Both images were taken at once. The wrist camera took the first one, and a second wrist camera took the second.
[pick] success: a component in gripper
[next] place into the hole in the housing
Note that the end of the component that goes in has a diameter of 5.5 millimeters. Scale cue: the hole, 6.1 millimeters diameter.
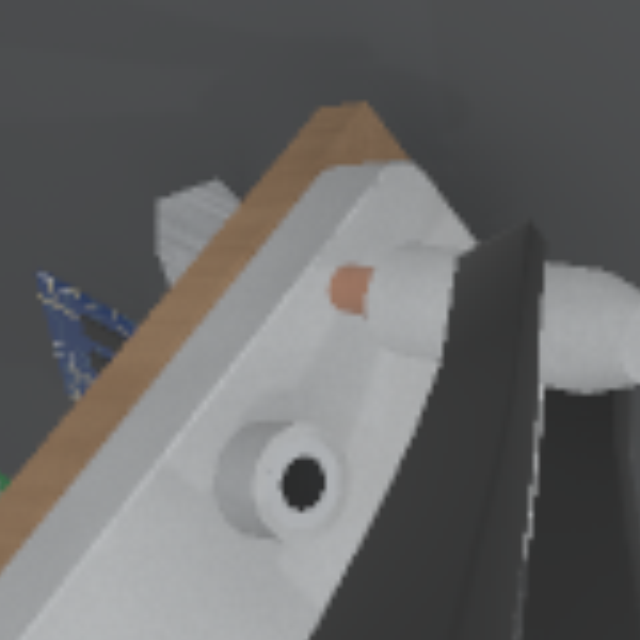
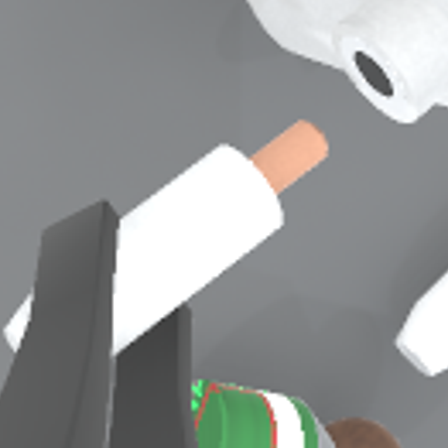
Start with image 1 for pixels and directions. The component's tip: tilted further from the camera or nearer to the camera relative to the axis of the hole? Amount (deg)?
1° nearer
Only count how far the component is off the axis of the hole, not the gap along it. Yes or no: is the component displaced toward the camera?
No
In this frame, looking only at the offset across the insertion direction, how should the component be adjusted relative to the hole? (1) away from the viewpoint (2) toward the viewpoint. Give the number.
2
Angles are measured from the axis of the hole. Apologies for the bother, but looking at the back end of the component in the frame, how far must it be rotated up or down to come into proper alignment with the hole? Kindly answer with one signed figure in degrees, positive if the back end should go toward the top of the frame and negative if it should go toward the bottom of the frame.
+7°
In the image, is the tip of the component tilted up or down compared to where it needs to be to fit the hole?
up
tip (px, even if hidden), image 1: [343, 287]
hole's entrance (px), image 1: [303, 483]
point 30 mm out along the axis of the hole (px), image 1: [490, 504]
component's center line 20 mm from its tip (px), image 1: [467, 309]
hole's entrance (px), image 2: [373, 74]
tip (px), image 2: [316, 135]
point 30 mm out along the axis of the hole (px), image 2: [159, 252]
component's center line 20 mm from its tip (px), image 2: [191, 230]
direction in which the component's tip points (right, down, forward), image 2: [0.77, -0.59, 0.26]
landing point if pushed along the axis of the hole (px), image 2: [331, 123]
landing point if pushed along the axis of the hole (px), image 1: [330, 287]
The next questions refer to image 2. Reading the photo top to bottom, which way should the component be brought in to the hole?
Toward the top
